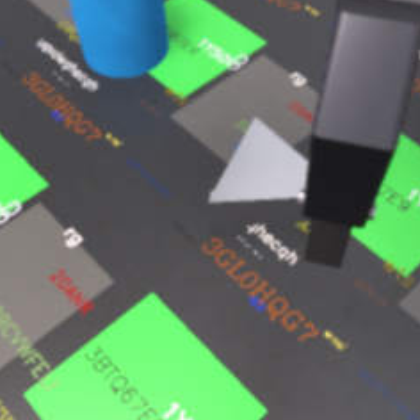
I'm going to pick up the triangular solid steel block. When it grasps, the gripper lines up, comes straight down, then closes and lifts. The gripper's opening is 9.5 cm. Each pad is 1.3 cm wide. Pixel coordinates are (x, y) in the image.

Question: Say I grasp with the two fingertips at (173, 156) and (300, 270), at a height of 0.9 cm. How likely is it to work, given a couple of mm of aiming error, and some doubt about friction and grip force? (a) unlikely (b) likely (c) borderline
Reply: c
